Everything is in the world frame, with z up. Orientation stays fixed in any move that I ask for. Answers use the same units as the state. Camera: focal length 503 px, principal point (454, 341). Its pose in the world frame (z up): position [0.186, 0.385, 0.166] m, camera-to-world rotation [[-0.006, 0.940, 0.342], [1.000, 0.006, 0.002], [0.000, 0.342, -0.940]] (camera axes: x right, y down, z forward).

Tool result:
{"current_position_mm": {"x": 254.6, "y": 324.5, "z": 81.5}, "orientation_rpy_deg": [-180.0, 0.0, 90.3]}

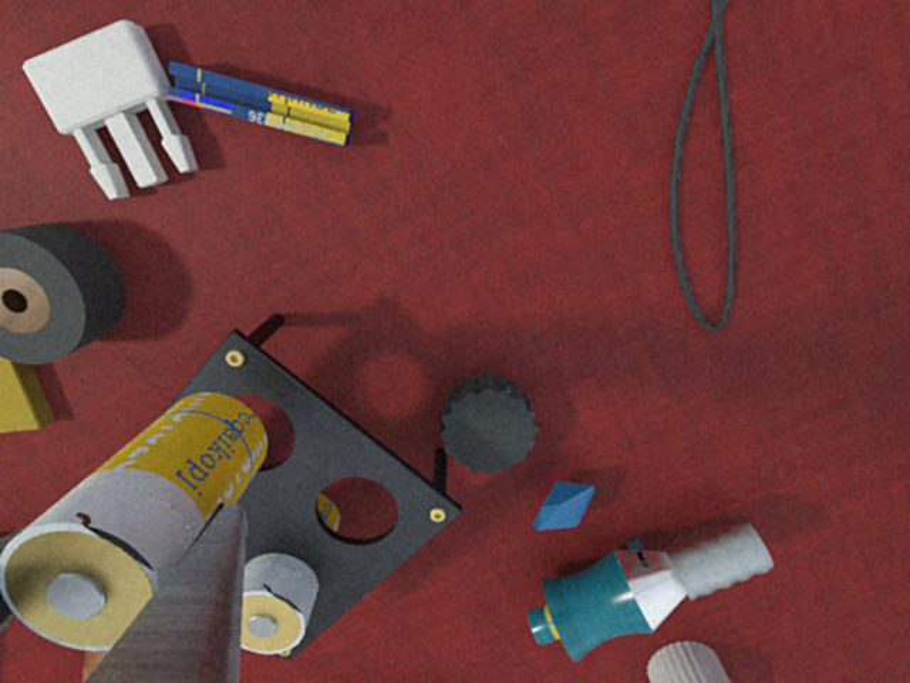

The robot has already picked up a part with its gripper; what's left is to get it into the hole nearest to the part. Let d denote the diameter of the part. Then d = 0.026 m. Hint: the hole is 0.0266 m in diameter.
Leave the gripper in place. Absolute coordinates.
{"x": 254.6, "y": 324.5, "z": 81.5}

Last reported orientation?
[-180.0, 0.0, 90.3]
